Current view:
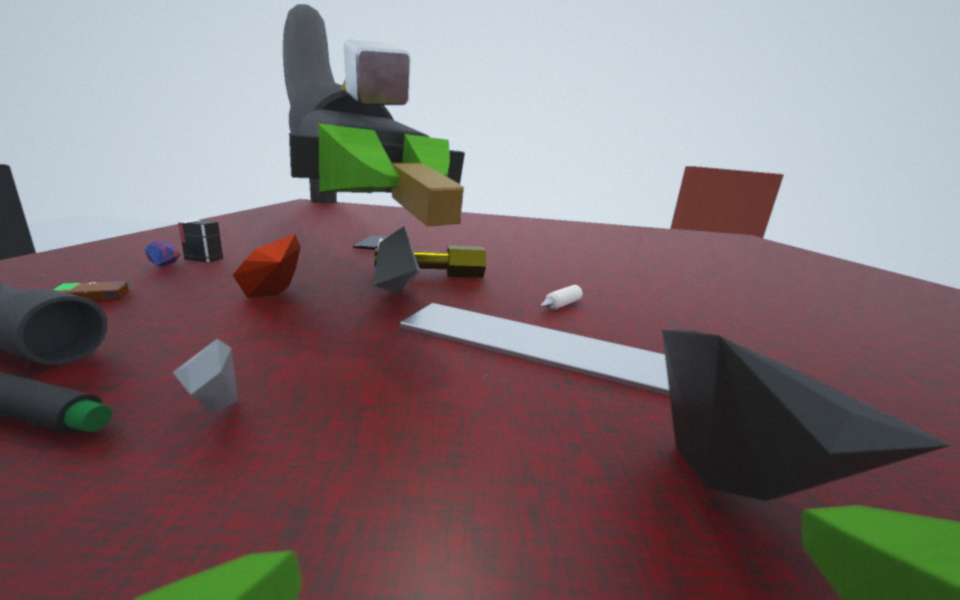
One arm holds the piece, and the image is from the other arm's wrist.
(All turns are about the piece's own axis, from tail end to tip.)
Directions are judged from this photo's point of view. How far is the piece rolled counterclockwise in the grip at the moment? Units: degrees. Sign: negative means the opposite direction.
+4

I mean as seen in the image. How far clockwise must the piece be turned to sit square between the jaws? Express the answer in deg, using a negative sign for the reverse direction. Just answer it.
+4
